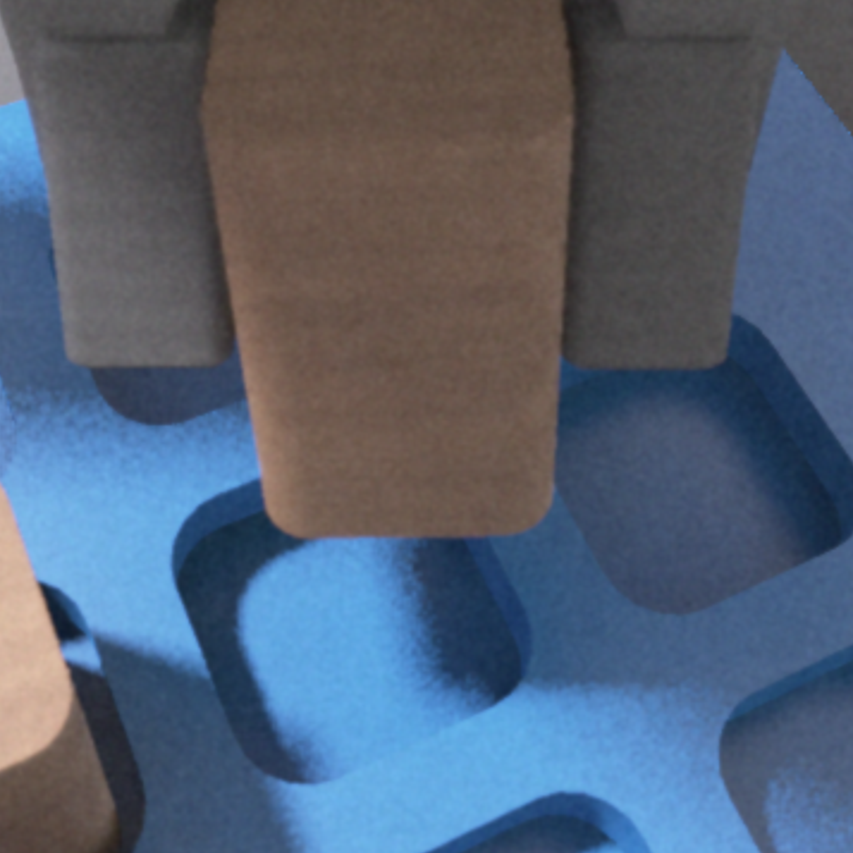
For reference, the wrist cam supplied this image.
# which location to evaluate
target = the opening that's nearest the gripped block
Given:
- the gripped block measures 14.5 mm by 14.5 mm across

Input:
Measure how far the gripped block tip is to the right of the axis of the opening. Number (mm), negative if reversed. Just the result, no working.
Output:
2.1
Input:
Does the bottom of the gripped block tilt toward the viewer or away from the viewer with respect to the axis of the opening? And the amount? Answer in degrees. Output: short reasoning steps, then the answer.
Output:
Bottom at [408, 419]
20 mm back along its center line: [392, 135]
If it were straight, that would be at [439, 200]
The difference has a component of 65.6 px away from the viewer
At about 18.69 px/mm, that's 65.6 / 18.69 = 3.5 mm
Its back end leans asin(3.5 / 20) = 10° that way, so its bottom points toward the viewer
Final answer: toward, 10°
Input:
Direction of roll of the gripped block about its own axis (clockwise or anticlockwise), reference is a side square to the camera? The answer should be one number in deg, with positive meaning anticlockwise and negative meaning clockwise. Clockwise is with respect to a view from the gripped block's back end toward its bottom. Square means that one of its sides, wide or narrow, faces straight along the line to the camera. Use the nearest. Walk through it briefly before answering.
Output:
Across its bottom, its midline runs from [270, 422] to [546, 417]
Square to the camera, that would run from [270, 427] to [545, 412]
So it's rolled about 2° clockwise
Final answer: -2
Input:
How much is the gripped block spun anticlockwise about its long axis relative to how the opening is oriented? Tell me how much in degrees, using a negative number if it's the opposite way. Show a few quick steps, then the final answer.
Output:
Across its bottom, its midline runs from [270, 422] to [546, 417]
Matched to the opening, that would run from [280, 470] to [529, 371]
So it's rolled about 25° clockwise
Final answer: -25
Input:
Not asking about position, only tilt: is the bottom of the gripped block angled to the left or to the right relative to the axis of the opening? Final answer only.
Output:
right
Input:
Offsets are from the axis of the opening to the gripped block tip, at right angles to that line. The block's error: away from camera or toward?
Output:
Away from the camera.
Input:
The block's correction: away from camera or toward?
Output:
Toward the camera.
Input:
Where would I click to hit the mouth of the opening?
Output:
[349, 596]
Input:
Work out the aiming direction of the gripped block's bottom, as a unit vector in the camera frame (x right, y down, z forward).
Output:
[0.04, 0.73, 0.68]
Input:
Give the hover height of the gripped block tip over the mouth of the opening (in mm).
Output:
14.3 mm
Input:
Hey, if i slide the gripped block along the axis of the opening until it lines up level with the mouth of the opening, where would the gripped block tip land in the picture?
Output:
[392, 530]
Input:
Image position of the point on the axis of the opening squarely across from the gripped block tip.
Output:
[359, 492]
